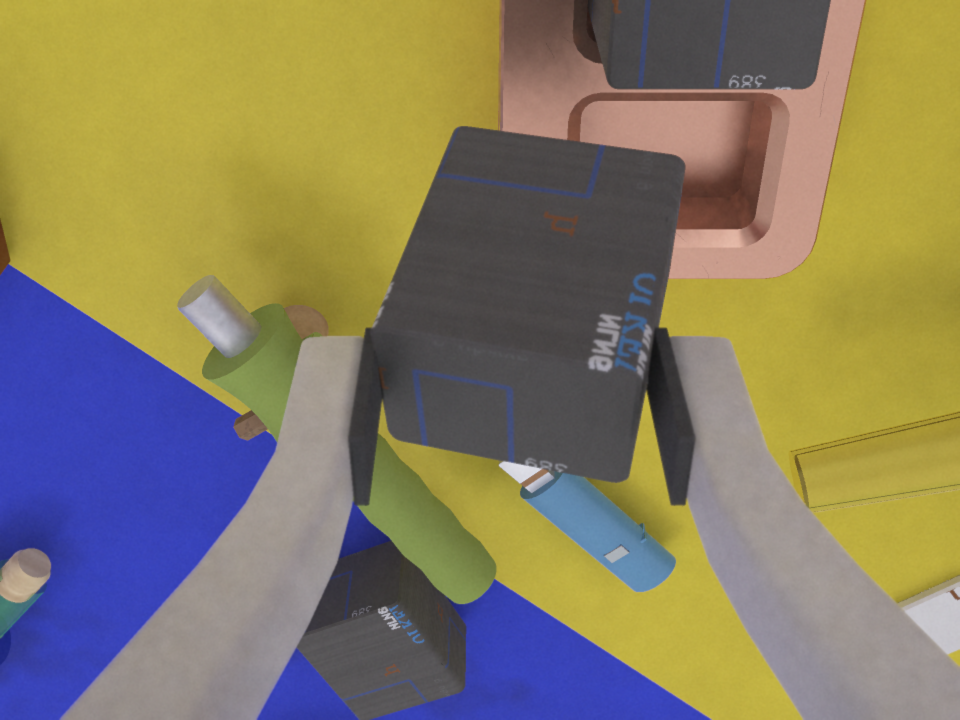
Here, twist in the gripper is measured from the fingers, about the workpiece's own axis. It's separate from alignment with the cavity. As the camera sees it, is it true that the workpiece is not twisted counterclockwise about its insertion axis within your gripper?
No
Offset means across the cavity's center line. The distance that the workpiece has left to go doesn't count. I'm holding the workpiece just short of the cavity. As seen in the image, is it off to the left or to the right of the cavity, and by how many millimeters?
To the left, 14 mm
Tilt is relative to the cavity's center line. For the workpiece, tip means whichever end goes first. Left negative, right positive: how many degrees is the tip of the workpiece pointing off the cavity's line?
18°
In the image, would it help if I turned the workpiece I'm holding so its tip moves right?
No
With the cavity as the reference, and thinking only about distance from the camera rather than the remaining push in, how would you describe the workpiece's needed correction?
Further from the camera
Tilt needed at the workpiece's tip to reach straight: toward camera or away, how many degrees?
Away, 12°
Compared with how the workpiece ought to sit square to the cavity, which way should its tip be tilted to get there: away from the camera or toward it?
Away from the camera
